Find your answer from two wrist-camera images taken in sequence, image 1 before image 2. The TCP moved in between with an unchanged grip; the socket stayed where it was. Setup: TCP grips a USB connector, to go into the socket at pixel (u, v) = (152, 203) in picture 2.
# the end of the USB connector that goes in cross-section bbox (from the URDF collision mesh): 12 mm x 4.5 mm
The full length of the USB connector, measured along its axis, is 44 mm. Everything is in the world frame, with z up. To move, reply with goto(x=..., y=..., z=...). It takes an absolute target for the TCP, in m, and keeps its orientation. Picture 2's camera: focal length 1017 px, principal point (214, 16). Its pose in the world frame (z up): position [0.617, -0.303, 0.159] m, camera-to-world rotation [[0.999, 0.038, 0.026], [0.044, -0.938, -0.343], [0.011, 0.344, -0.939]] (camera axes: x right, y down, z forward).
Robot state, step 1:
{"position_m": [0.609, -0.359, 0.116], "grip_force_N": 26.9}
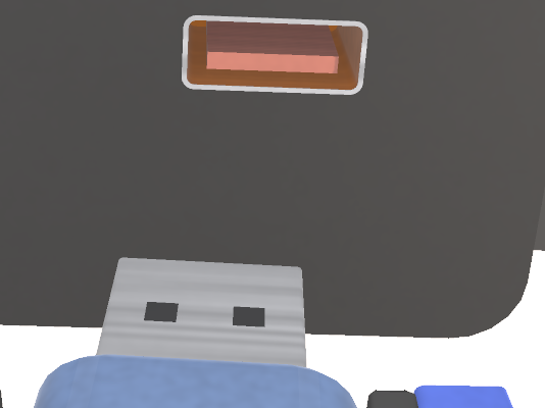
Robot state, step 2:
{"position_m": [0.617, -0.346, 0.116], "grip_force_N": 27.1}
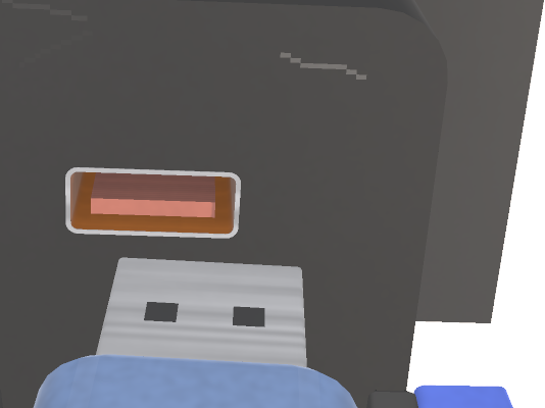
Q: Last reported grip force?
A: 27.1 N

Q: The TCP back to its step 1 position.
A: goto(x=0.609, y=-0.359, z=0.116)

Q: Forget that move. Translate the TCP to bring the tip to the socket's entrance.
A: goto(x=0.613, y=-0.346, z=0.105)

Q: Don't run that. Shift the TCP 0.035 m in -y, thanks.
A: goto(x=0.617, y=-0.381, z=0.116)
